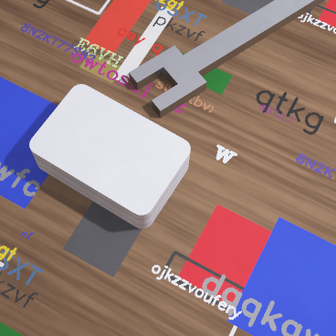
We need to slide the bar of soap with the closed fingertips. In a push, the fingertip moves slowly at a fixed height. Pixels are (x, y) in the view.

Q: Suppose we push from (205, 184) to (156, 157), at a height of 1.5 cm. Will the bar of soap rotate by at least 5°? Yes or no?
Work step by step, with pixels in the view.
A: In the view, it goes mostly left.
The center of mass is at (111, 155).
The push's line passes above the center of mass.
Pushing left, above the center of mass, turns it counterclockwise.
Answer: Yes
